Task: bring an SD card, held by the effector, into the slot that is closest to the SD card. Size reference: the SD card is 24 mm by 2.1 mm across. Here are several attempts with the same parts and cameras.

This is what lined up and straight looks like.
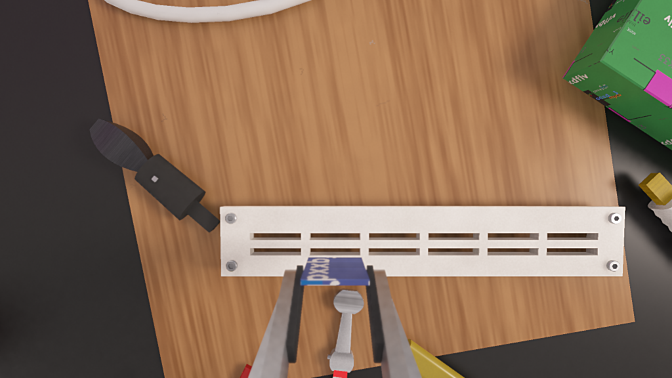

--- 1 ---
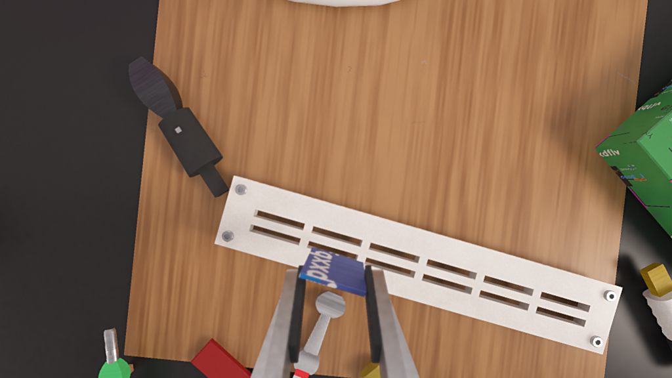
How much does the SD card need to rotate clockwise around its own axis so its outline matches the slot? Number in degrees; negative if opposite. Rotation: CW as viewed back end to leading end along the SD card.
0
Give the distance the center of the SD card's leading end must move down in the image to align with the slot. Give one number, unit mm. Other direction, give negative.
0.3
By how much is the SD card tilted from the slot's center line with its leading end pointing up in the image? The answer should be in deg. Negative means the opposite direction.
5
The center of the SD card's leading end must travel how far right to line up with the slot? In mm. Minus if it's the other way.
-2.0
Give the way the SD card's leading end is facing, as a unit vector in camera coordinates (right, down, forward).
[0.06, -0.10, 0.99]
